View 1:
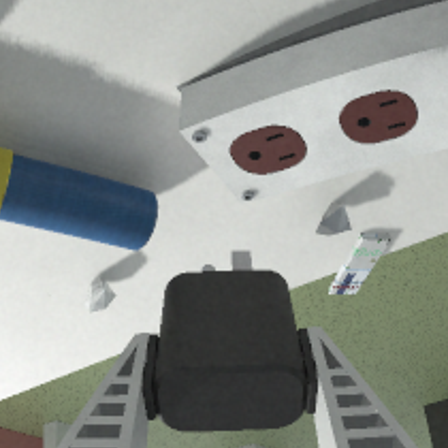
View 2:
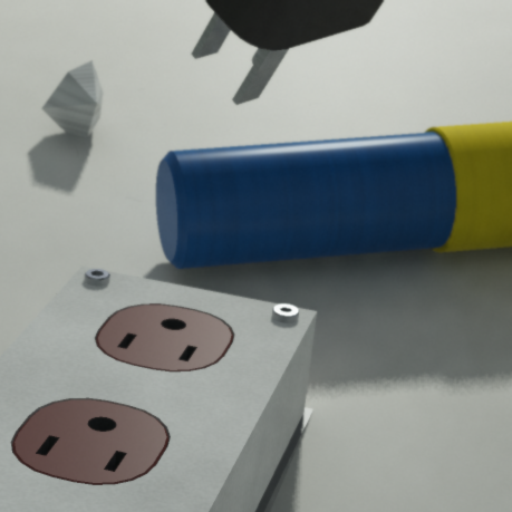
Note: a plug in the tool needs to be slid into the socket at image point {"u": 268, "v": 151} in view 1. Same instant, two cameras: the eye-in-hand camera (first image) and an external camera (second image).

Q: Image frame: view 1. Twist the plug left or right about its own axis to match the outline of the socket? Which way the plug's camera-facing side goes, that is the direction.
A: left
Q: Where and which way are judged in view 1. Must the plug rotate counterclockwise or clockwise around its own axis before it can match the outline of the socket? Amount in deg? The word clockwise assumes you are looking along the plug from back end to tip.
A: counterclockwise, 26.1°
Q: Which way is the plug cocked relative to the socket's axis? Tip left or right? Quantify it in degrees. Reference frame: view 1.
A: left, 2.1°
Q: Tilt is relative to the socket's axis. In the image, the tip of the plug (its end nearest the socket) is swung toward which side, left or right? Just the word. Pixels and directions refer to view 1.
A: left
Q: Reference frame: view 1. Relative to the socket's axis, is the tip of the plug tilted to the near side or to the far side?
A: far side
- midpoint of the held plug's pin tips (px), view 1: (225, 269)
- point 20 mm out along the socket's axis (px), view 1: (271, 191)
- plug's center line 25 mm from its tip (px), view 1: (227, 312)
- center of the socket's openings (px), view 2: (165, 336)
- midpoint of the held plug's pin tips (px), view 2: (241, 71)
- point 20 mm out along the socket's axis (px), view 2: (171, 245)
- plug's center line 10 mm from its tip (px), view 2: (264, 34)
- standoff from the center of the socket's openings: 52.0 mm
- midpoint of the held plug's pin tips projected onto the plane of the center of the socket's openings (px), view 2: (219, 311)
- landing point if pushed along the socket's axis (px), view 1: (224, 152)
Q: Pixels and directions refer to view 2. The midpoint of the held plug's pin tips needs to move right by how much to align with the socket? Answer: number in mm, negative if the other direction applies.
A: -10.7
